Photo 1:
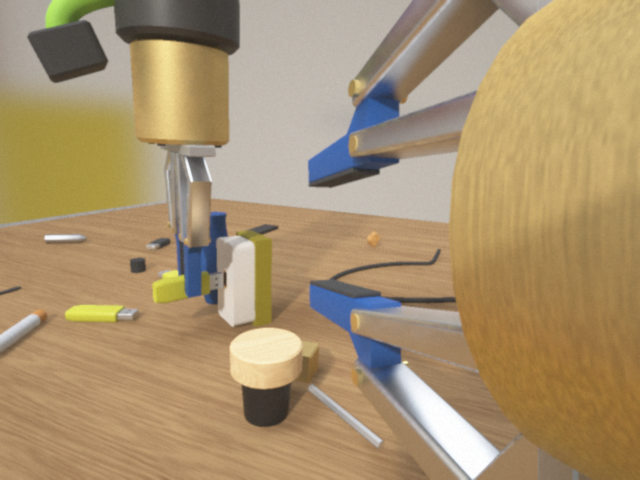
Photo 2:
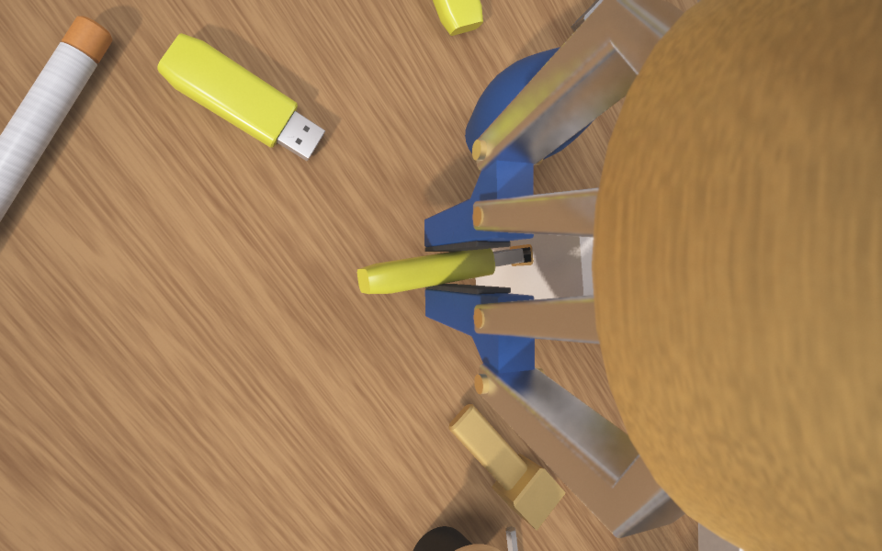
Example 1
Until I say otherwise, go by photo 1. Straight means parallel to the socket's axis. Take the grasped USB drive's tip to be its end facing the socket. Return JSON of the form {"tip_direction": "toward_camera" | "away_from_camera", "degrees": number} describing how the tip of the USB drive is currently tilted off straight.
{"tip_direction": "away_from_camera", "degrees": 4}
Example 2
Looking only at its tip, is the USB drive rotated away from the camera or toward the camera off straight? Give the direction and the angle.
Away from the camera, 4°
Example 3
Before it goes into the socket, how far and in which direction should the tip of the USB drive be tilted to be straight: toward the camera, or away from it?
4° toward the camera
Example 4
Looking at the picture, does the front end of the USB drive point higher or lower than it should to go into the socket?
higher
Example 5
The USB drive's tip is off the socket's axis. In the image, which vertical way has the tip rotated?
Up
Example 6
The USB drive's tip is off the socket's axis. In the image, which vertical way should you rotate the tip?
Down
